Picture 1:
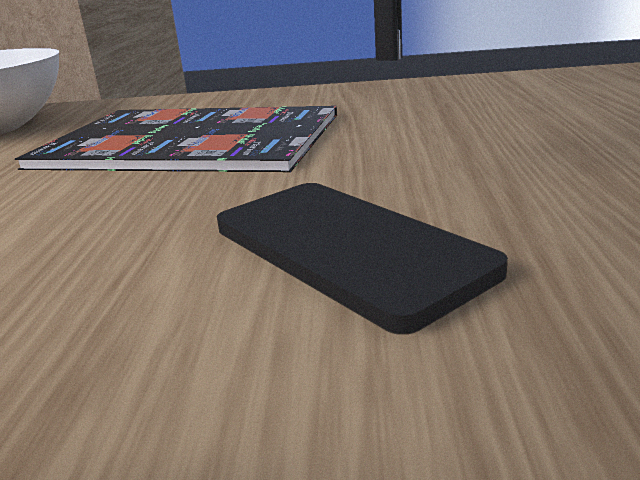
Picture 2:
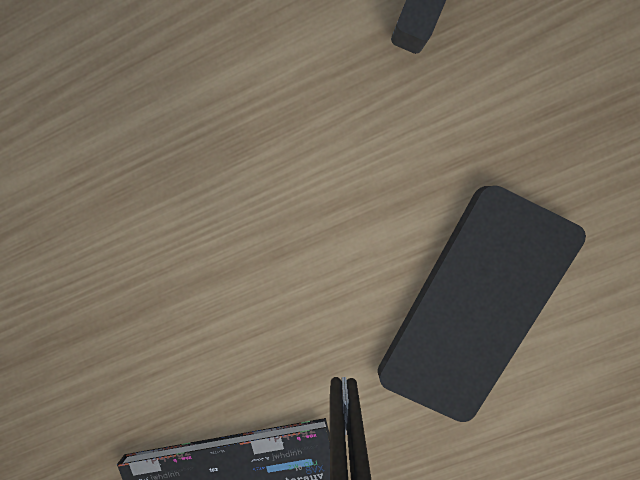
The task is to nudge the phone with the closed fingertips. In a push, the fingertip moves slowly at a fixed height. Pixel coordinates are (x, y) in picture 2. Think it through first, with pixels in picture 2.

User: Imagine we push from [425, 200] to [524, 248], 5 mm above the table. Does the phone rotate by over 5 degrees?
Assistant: Center of mass: [474, 309]
Looking along the push, its line passes 50 mm left of the center of mass.
Pushing on the left turns it clockwise.
Answer: Yes.
